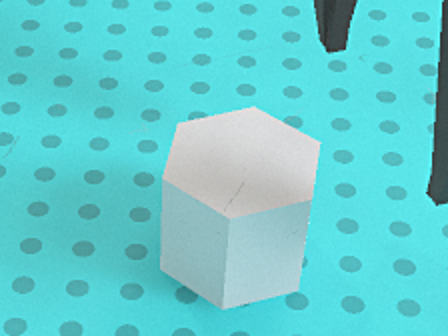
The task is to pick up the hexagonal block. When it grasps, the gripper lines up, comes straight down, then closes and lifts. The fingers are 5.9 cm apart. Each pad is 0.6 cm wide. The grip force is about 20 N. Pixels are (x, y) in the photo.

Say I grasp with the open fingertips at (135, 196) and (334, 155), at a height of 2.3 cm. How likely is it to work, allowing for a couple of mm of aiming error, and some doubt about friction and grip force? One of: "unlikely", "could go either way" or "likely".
could go either way
